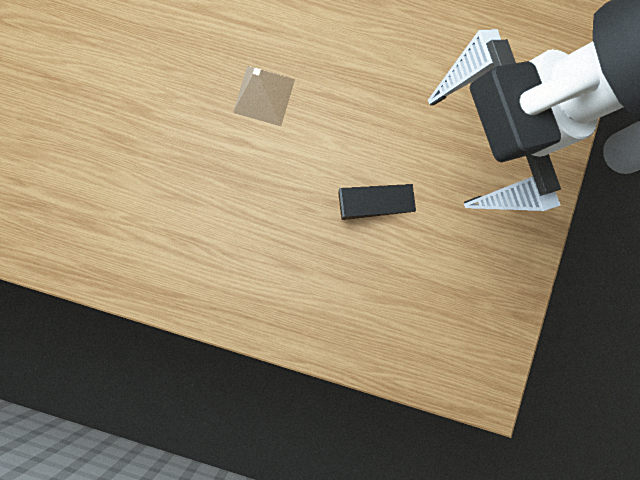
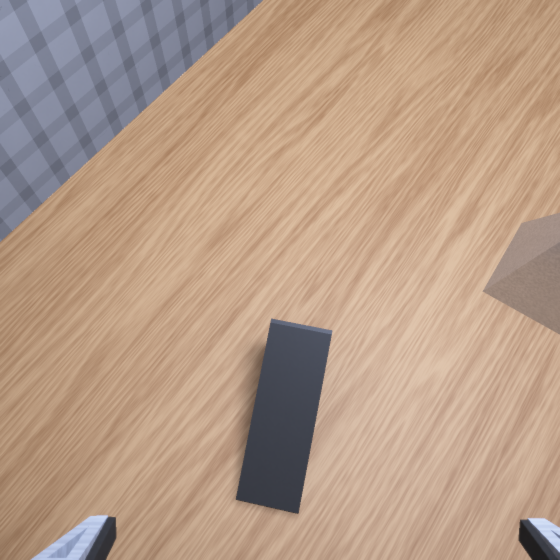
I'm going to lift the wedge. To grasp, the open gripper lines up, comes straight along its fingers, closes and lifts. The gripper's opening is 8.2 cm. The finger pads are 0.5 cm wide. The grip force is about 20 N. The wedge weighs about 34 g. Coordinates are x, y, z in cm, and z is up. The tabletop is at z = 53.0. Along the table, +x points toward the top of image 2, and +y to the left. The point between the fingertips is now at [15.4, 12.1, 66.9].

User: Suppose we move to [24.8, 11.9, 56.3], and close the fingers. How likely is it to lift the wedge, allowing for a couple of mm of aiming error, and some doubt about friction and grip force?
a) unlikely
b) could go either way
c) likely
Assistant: a

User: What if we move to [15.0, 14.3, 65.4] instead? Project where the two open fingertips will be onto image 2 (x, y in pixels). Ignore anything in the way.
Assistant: [33, 549] and [395, 551]
